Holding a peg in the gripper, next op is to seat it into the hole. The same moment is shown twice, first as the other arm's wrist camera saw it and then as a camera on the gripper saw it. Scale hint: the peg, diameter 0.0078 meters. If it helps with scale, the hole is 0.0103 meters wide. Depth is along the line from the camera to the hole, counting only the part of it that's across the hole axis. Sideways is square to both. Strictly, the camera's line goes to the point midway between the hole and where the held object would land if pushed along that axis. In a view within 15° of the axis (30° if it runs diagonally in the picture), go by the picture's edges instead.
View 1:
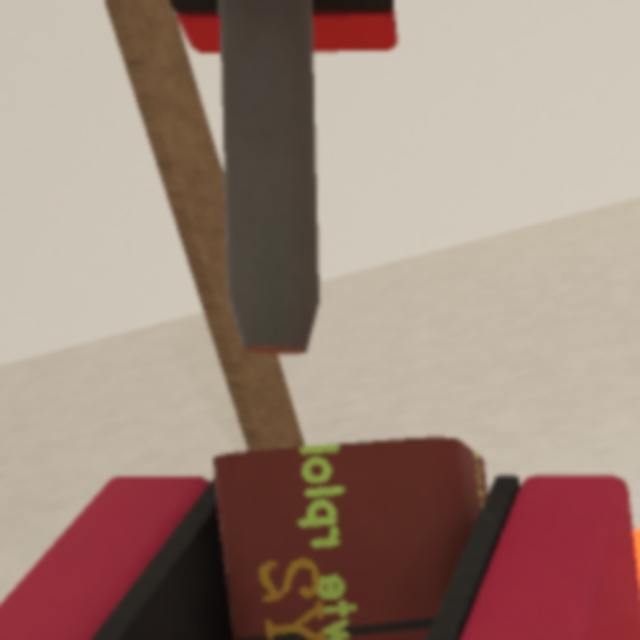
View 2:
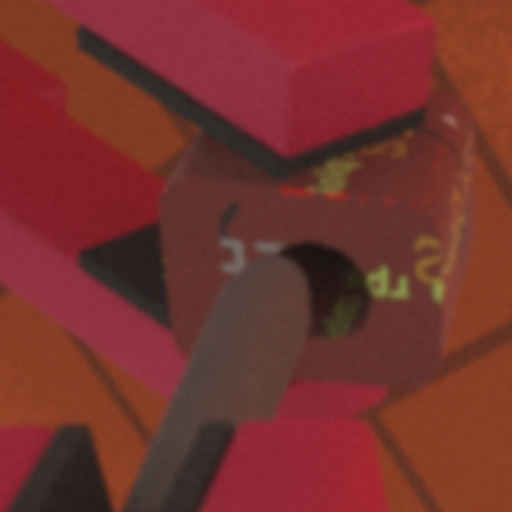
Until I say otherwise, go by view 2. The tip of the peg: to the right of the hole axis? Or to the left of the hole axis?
left
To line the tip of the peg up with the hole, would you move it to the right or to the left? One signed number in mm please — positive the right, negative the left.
4
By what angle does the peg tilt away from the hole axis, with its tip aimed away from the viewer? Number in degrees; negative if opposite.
-5
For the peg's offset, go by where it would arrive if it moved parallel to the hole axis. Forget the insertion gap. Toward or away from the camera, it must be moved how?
Away from the camera
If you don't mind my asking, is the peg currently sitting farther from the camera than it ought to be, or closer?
closer
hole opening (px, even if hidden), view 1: (366, 459)
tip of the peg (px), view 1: (275, 350)
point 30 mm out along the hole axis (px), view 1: (329, 139)
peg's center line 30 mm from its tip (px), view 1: (266, 20)
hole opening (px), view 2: (316, 293)
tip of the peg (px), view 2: (276, 281)
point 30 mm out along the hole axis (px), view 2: (247, 465)
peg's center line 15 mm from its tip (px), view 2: (235, 380)
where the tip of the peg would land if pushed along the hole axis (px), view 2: (299, 228)
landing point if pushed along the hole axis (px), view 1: (289, 464)
